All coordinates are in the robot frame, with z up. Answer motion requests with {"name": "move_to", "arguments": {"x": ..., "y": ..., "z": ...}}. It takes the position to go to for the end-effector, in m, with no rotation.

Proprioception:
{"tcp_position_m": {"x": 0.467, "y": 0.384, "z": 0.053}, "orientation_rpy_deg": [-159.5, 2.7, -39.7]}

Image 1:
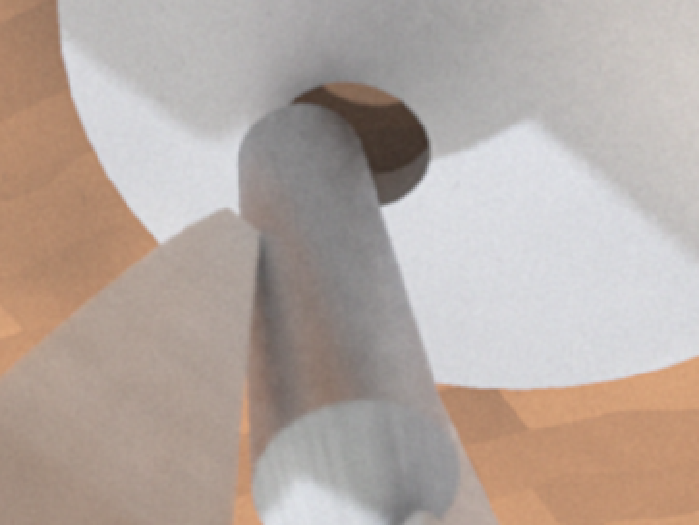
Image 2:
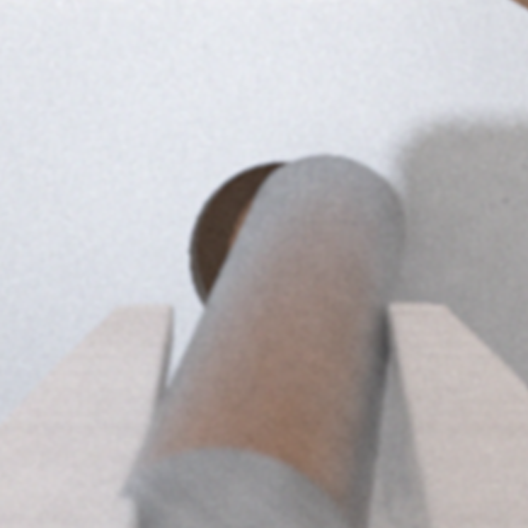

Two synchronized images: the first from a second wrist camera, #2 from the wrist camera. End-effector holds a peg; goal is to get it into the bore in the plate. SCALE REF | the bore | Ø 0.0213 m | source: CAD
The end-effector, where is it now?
{"x": 0.467, "y": 0.384, "z": 0.053}

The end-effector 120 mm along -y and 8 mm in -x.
{"name": "move_to", "arguments": {"x": 0.459, "y": 0.264, "z": 0.053}}
